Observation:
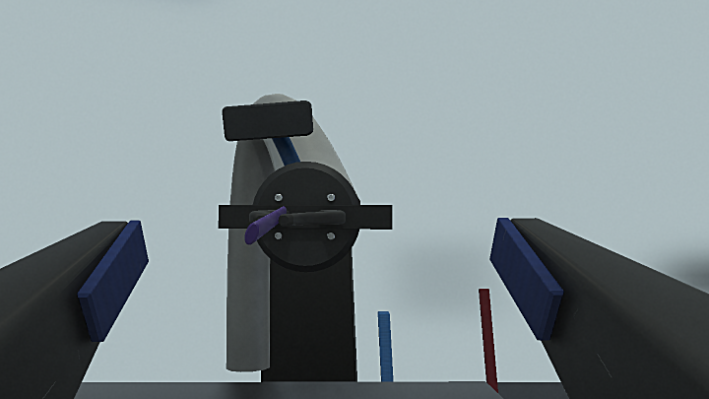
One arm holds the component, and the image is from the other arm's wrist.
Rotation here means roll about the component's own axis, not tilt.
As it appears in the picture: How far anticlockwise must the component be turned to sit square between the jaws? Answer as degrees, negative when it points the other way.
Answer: +20.7
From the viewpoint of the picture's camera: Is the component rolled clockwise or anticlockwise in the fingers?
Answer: Clockwise
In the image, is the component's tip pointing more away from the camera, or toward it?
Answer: Toward
